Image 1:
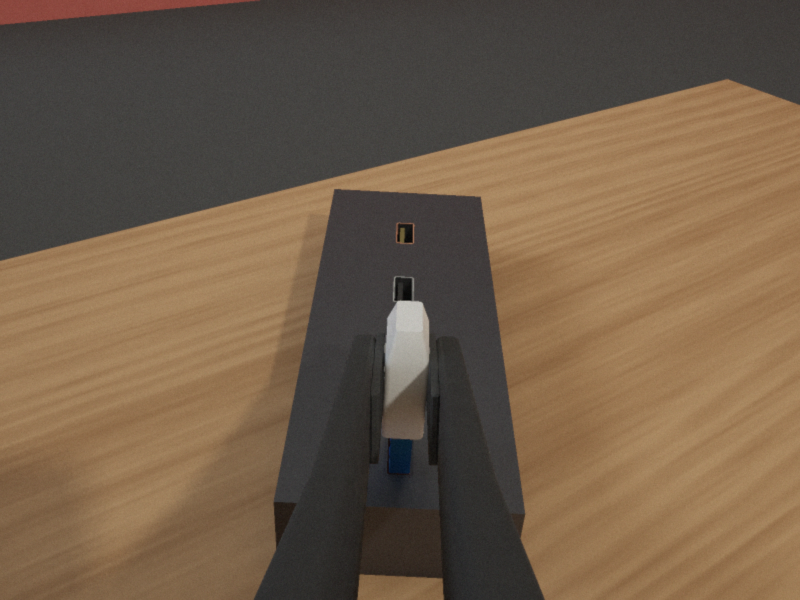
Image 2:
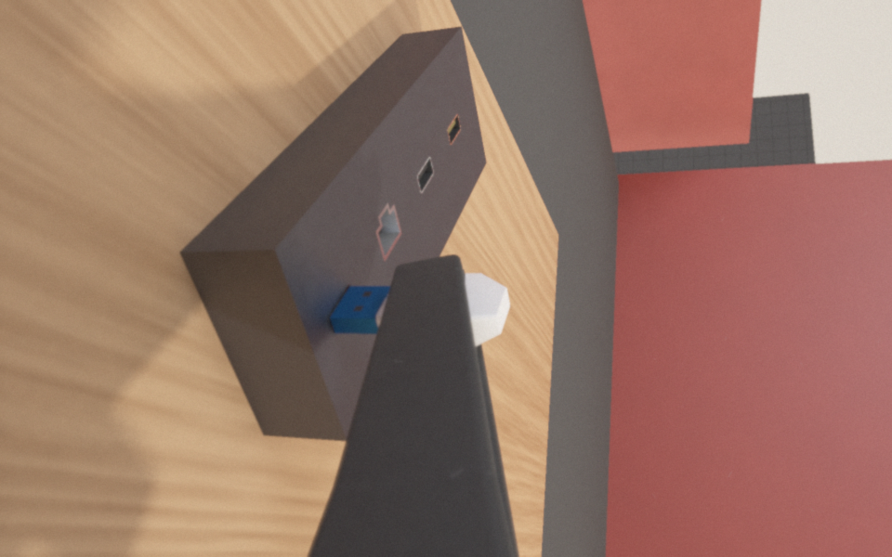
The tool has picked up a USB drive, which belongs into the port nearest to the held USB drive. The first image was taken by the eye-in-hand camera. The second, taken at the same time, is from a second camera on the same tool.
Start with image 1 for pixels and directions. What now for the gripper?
It's lined up and straight, so slide it straight in.
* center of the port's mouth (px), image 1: [398, 453]
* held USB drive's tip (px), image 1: [399, 453]
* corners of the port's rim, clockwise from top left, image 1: [388, 433], [410, 434], [409, 475], [386, 474]
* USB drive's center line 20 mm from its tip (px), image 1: [404, 383]
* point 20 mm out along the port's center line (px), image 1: [403, 383]
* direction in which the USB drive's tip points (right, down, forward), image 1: [-0.05, 0.83, 0.56]
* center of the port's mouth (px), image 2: [341, 308]
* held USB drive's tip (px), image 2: [342, 309]
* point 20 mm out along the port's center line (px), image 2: [425, 308]
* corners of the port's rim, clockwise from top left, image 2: [348, 283], [354, 300], [333, 334], [327, 316]
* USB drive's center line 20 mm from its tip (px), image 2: [426, 309]
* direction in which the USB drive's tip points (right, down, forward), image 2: [-0.94, 0.01, 0.33]
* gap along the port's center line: 0.2 mm
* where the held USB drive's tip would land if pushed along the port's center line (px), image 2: [341, 309]
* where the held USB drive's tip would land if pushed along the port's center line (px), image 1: [399, 454]
